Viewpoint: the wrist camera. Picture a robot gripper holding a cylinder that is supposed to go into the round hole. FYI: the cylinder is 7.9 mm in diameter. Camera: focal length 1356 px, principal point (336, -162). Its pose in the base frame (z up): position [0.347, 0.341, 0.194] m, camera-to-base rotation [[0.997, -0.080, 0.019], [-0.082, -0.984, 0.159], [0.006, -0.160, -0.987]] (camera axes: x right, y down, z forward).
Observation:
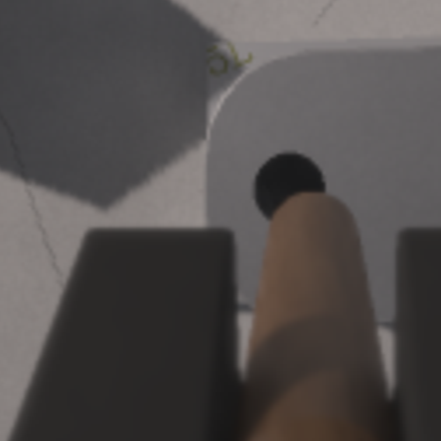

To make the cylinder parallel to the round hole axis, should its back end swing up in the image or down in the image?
up

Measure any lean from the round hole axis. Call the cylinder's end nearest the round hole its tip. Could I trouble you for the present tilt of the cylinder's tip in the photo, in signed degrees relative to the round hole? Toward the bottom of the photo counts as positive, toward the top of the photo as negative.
-3.1°

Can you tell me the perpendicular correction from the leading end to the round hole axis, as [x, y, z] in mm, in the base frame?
[-3.3, 0.1, 0.0]

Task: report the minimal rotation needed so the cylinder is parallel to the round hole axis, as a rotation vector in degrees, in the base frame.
[-3, 0, 0]

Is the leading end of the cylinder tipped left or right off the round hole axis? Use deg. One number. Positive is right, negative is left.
-0.7

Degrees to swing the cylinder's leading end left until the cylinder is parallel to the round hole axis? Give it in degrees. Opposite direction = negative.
-0.7

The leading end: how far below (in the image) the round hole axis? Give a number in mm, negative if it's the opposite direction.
0

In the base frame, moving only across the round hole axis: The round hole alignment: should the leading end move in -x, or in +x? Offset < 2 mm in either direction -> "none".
-x

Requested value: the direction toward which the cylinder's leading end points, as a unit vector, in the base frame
[-0.01, 0.06, -1.00]

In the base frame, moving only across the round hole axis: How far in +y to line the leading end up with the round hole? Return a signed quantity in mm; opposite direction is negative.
0

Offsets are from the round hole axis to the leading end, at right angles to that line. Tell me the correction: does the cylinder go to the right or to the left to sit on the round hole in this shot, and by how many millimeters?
To the left, 3 millimeters

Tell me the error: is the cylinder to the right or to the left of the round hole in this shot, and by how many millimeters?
To the right, 3 millimeters
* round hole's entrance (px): (289, 189)
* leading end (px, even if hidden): (313, 236)
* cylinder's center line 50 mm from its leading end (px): (315, 422)
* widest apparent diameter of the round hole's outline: 74 px
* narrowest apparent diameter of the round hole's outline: 71 px
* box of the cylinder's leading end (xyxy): [280, 202, 346, 270]
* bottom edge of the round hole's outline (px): (289, 226)
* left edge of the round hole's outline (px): (253, 189)
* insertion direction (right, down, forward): [-0.01, 0.16, 0.99]
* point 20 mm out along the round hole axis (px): (283, 207)
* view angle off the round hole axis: 5.5°
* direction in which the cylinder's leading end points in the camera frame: [-0.02, 0.11, 0.99]

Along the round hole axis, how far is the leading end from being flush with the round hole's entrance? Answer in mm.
Can't tell exactly when looking along the axis: roughly 37 to 55 mm. A look from the side would settle it.
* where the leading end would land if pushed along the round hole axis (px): (317, 187)
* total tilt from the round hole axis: 3.2°
